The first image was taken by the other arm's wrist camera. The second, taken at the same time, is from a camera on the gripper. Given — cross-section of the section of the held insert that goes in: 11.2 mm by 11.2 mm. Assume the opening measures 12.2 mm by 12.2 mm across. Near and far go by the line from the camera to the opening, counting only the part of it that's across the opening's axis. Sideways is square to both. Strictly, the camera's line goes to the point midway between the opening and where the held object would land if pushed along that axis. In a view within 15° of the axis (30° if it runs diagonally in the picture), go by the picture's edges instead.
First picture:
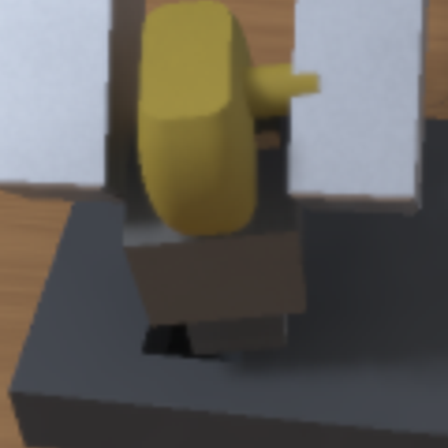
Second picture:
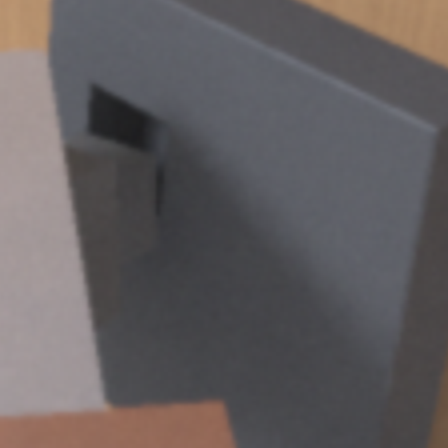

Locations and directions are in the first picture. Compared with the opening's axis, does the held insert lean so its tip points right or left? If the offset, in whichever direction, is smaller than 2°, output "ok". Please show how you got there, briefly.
Tip at x=240, y=318
30 mm back along its center line: x=202, y=136
If it were straight, that would be at x=217, y=137
The difference has a component of 14.1 px left
At about 9.27 px/mm, that's 14.1 / 9.27 = 1.5 mm
Its back end leans asin(1.5 / 30) = 3° that way, so its tip points right
Answer: Right

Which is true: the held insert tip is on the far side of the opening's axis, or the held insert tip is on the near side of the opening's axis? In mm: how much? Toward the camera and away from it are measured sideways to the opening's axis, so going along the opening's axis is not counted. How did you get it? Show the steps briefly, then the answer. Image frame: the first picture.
The first picture: tip at x=240, y=318, opening at x=200, y=319
The second picture: tip at x=121, y=187, opening at x=124, y=148
Let g be the gap along the axis, d the offset away from the first picture's camera, and s the offset to the right in the first picture
s ≈ 4.8 mm
In the first picture it looks -0.5 mm out along the axis: 0.66 g + 0.75 d - 0.01 s = -0.5
In the second picture it looks 2.3 mm out along the axis: 0.77 g - 0.58 d + 0.28 s = 2.3
Solving: g = 0.5 mm, d = -1.0 mm
Answer: Near side, 1.0 mm

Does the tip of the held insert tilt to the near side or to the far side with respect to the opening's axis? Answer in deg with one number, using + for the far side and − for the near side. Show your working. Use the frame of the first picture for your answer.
If it were straight, the held insert would be seen about 41° from end-on
It's seen about 42° from end-on
Its back end leans 42 - 41 = 1° to the far side, so its tip points to the near side
Answer: -1

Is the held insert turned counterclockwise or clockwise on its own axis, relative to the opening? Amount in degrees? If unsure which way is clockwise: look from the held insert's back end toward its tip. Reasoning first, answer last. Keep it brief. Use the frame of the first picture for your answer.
Across its tip, its midline runs from x=197, y=322 to x=284, y=314
Matched to the opening, that would run from x=198, y=315 to x=283, y=320
So it's rolled about 11° counterclockwise
Answer: Counterclockwise, 11°

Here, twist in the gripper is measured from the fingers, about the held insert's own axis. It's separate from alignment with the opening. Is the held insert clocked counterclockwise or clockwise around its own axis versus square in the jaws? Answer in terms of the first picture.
Counterclockwise

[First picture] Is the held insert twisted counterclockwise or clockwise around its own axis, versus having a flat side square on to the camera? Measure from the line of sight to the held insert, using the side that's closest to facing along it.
Clockwise
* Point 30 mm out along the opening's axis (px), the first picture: x=172, y=139
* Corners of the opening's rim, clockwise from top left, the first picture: x=162, y=278, x=258, y=287, x=240, y=363, x=140, y=353
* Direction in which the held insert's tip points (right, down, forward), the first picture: [0.08, 0.62, 0.78]
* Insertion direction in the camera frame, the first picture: [0.03, 0.61, 0.79]
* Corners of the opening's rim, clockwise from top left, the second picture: x=90, y=81, x=168, y=123, x=159, y=215, x=83, y=170
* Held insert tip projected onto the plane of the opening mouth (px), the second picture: x=124, y=186
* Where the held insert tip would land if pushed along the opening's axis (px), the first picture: x=241, y=320
